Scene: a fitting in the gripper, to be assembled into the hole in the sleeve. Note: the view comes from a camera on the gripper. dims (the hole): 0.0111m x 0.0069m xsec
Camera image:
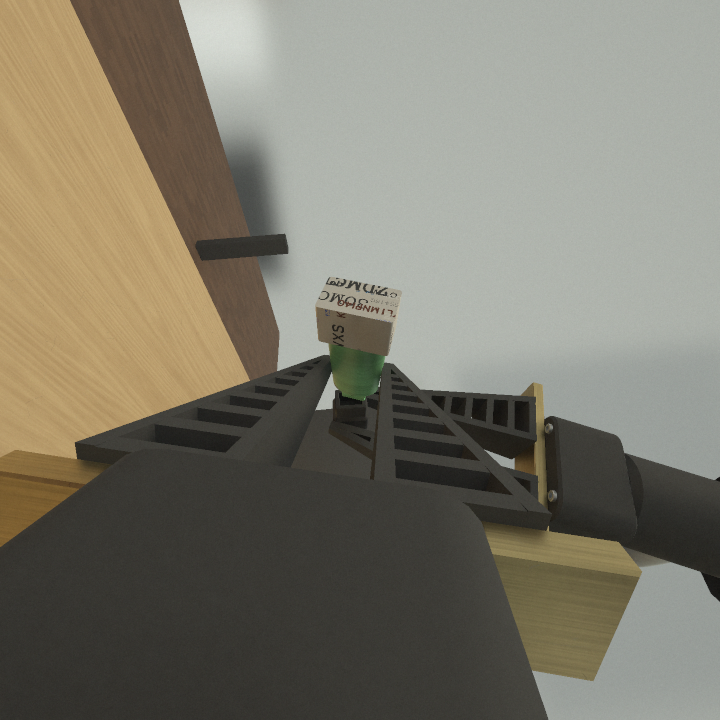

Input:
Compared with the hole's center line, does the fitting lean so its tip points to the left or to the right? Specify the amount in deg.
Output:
left, 0.3°

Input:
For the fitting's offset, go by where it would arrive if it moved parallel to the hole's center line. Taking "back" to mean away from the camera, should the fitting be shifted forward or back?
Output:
back

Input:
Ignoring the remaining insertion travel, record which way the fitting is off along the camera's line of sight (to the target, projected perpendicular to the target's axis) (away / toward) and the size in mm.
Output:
Toward, 2.4 mm

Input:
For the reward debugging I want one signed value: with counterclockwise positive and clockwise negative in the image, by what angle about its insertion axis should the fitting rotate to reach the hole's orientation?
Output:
18.9°

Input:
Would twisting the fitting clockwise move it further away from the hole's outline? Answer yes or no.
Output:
Yes

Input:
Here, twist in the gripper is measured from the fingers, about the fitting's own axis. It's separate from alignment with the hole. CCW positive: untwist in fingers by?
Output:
+6.9°

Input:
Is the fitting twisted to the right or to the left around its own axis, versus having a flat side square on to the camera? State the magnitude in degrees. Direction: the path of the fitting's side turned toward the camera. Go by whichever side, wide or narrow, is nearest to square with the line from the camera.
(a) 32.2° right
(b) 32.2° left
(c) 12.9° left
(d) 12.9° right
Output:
c

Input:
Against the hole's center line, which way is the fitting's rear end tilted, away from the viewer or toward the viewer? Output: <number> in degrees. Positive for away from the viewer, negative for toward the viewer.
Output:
2.9

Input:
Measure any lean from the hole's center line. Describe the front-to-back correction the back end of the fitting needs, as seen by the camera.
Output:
Leaning toward the camera
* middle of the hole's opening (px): (350, 398)
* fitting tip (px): (355, 393)
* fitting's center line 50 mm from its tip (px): (358, 315)
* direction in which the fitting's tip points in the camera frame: [-0.04, 0.62, 0.78]
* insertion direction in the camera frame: [-0.03, 0.58, 0.81]
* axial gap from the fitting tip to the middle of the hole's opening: 9.4 mm
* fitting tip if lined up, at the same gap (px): (350, 388)
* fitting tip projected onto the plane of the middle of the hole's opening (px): (354, 402)
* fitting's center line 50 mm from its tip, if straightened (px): (357, 321)
